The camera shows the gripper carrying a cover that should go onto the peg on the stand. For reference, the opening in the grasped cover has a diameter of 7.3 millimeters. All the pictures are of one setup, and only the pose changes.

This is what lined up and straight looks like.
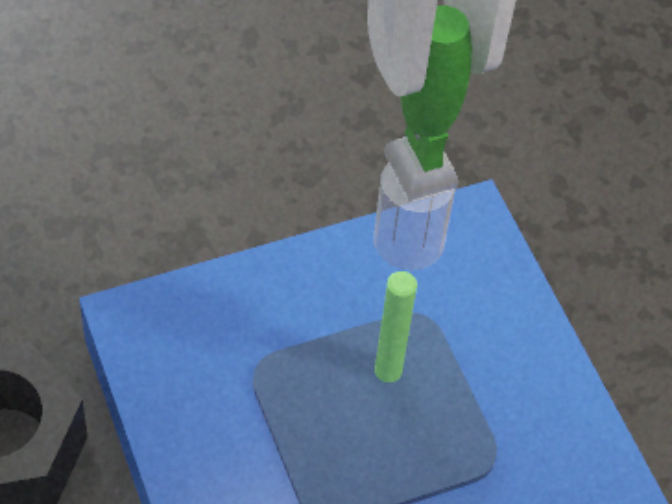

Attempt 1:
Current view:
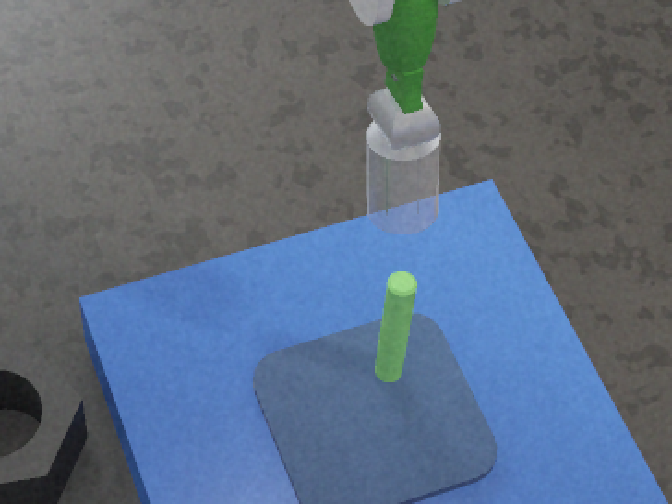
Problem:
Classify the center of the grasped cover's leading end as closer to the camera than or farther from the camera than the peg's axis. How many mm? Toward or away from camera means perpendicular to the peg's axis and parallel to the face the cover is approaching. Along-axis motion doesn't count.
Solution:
6.1 mm farther

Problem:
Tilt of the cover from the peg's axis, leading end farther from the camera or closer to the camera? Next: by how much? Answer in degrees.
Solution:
10° closer

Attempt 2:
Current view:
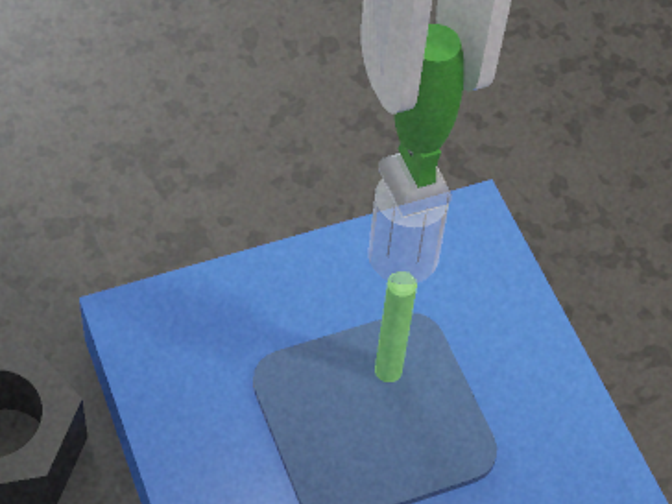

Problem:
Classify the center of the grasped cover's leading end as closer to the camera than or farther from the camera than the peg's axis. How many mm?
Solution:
1.0 mm closer

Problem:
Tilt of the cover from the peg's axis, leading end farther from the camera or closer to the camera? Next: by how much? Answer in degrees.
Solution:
0°

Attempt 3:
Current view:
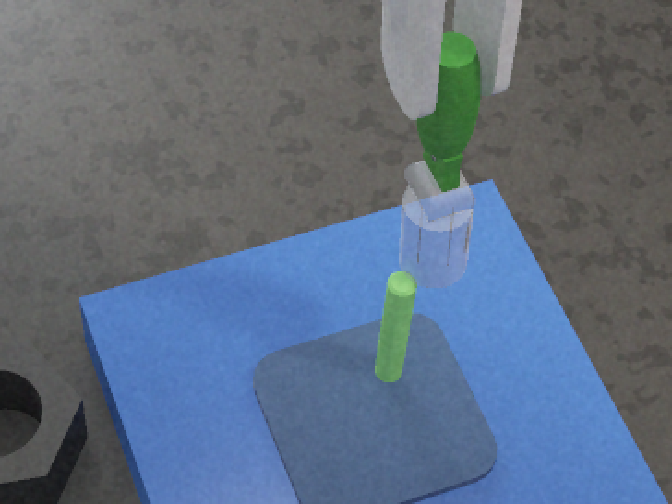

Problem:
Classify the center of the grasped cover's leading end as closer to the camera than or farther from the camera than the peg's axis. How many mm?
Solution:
6.7 mm farther

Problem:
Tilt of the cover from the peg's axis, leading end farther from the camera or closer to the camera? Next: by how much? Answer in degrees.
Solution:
1° closer

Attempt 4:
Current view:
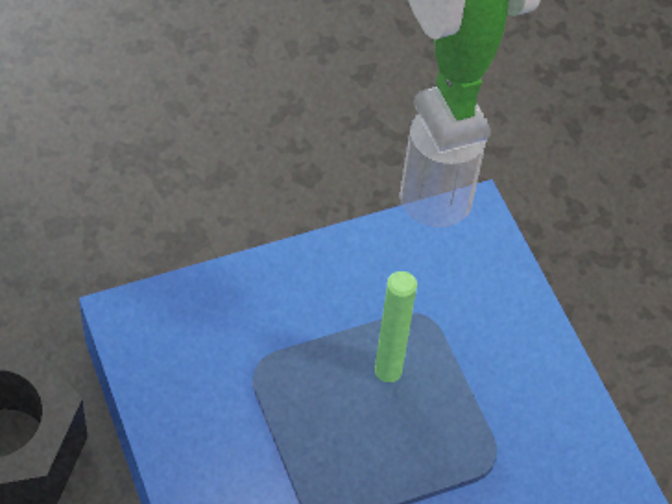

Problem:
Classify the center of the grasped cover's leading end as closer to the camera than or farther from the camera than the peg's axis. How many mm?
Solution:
4.1 mm farther

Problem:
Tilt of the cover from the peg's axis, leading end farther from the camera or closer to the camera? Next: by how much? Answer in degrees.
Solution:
1° closer

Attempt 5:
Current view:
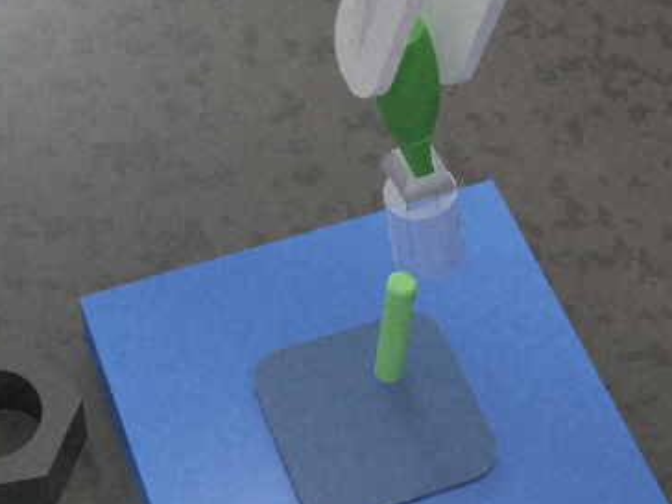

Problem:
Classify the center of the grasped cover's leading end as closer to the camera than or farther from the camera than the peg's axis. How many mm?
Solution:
1.3 mm farther

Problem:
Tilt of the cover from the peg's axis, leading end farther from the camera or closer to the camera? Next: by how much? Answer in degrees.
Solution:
1° closer

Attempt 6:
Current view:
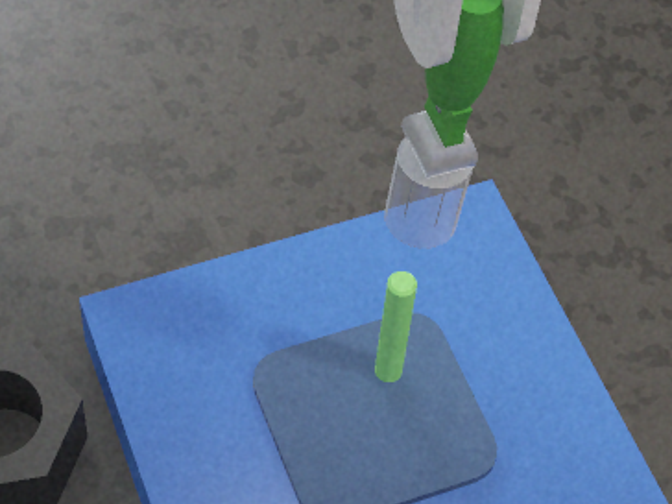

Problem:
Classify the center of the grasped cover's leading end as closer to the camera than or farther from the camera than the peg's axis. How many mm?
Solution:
1.1 mm closer

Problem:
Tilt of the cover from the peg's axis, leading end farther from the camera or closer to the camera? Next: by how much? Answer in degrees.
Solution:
0°

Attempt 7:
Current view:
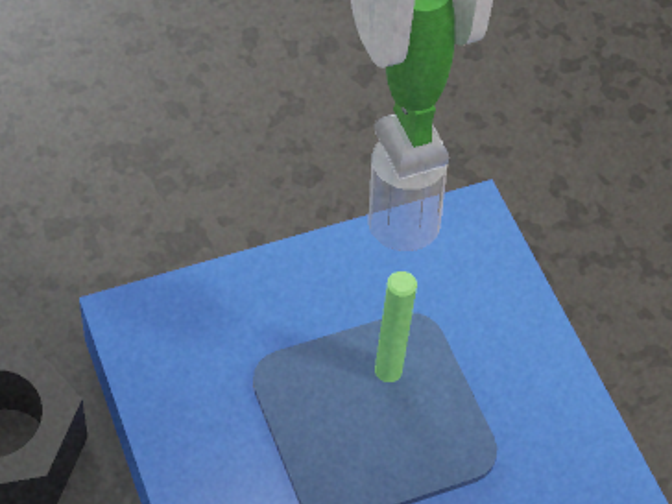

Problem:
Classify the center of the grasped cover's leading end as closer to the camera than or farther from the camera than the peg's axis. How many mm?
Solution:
0.3 mm farther

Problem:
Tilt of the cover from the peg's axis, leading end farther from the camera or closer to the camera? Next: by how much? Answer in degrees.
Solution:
1° closer
